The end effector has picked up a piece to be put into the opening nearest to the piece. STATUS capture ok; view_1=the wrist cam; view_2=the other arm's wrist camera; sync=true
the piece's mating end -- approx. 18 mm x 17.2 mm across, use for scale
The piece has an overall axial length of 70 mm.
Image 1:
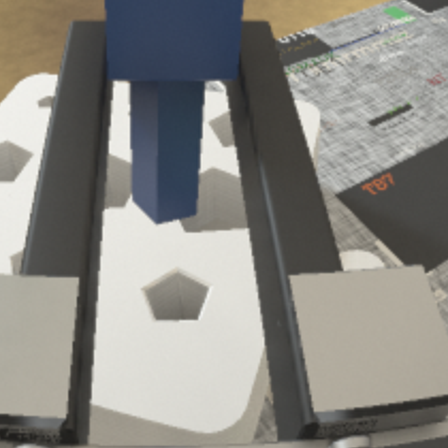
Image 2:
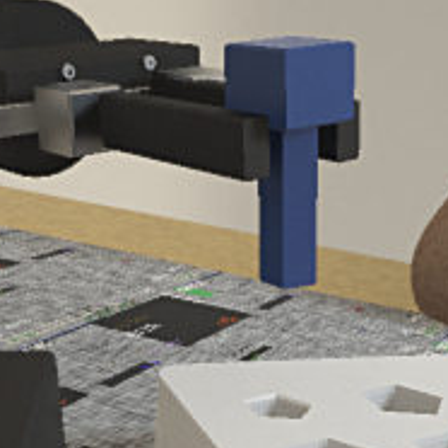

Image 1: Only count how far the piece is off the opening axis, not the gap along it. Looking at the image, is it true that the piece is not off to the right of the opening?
No
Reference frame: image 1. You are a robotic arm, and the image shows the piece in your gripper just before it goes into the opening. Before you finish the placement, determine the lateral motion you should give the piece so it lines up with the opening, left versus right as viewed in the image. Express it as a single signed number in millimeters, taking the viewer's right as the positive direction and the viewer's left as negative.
-1.1 mm
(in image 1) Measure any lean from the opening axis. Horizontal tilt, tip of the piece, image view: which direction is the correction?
Right
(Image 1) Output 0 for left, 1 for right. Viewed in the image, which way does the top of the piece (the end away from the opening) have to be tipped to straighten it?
0
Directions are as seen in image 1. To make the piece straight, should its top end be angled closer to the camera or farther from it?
It should be angled farther from the camera.
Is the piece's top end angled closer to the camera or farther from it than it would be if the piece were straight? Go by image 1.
It's angled closer to the camera.
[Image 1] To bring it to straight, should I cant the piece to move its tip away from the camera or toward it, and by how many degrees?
Tip toward the camera, 2°
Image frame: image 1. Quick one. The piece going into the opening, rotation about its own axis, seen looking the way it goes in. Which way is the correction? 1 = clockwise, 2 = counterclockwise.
1
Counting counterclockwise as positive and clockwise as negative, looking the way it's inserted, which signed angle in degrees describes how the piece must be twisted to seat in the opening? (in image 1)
-20°
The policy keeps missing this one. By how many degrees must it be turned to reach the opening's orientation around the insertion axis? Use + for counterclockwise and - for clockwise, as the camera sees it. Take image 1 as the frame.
-20°
